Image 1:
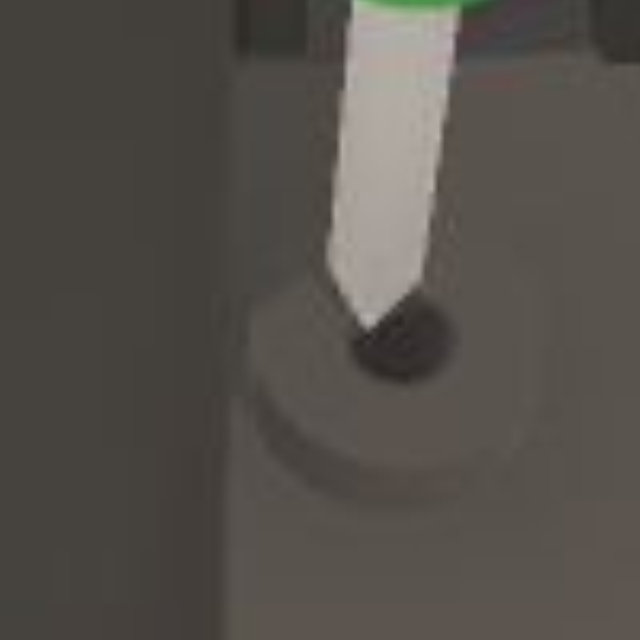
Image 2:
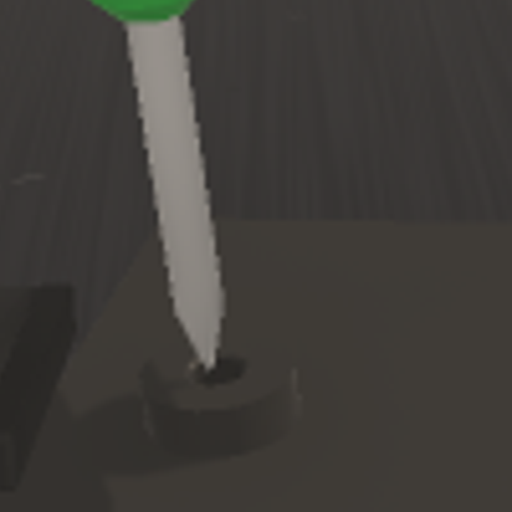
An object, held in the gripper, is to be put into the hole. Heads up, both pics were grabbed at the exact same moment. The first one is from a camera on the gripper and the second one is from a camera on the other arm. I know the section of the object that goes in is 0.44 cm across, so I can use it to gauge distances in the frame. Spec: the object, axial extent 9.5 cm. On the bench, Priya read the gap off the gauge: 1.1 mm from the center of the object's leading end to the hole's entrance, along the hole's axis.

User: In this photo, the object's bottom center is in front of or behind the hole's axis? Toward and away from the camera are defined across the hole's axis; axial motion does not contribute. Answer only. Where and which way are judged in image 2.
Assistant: In front
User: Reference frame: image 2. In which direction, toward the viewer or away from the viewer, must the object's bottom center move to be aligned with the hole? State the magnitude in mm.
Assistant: Away, 1 mm
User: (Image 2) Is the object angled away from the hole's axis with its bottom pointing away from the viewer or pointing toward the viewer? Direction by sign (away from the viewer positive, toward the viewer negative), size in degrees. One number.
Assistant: 1
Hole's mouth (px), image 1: (399, 332)
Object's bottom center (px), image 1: (368, 322)
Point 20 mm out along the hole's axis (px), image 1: (439, 131)
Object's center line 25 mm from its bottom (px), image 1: (399, 59)
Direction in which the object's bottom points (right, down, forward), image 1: [-0.02, 0.56, 0.83]
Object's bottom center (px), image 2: (209, 368)
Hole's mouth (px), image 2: (216, 369)
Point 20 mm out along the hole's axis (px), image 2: (188, 174)
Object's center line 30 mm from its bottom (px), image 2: (160, 65)
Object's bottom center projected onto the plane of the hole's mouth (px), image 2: (210, 377)
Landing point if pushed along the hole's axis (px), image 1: (367, 332)
